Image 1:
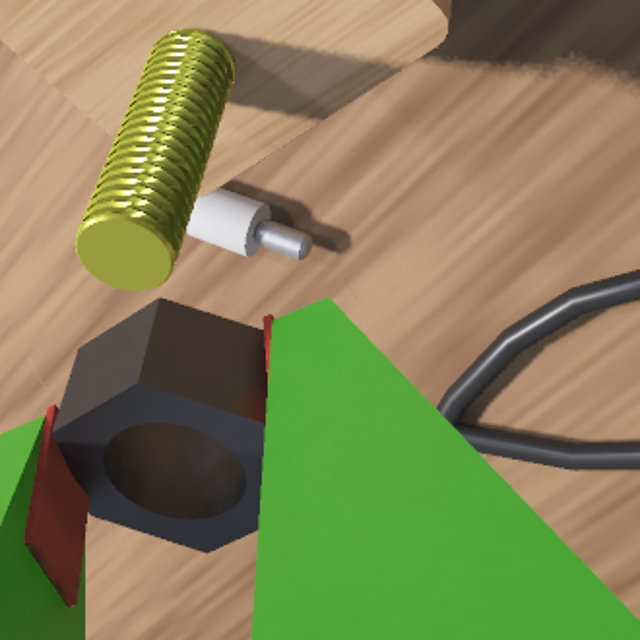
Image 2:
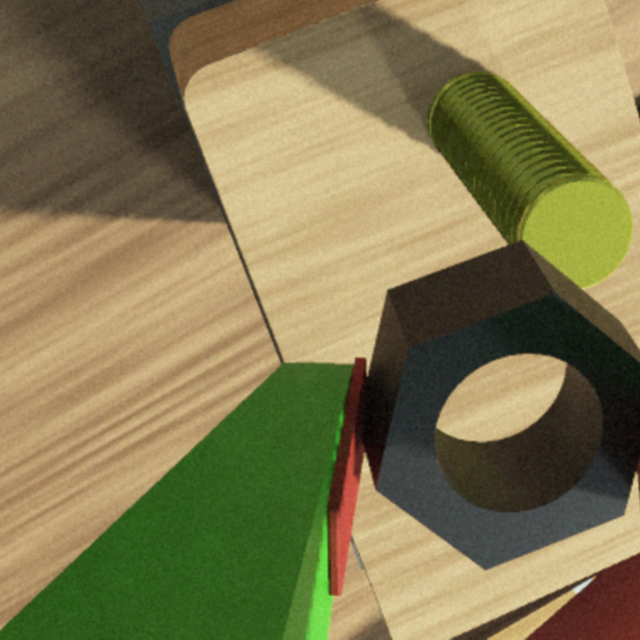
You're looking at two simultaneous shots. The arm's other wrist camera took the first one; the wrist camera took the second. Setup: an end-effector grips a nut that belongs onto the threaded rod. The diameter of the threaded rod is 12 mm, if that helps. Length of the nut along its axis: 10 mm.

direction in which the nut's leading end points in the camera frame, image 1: [0.20, -0.55, 0.81]
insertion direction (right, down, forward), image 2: [-0.25, -0.22, 0.94]
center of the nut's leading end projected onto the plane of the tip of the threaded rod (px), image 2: [424, 259]

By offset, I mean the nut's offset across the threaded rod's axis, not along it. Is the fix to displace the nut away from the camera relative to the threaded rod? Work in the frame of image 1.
Yes

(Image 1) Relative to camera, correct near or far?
Far
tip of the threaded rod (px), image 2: [577, 235]
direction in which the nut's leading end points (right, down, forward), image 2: [-0.19, -0.22, 0.96]

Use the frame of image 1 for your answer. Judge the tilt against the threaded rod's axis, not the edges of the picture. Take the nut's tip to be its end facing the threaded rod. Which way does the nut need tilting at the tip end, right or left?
Right
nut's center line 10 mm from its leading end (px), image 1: [174, 470]
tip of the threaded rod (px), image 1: [123, 255]
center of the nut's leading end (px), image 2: [489, 368]

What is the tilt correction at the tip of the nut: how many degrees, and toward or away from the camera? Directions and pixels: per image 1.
2° toward the camera

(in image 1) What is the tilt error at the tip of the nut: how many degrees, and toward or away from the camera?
2° away from the camera
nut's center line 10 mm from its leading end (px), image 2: [519, 432]
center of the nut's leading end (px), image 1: [193, 382]
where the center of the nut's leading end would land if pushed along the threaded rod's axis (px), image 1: [236, 220]

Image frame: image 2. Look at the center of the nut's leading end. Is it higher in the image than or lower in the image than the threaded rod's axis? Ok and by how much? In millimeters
0.9 mm lower
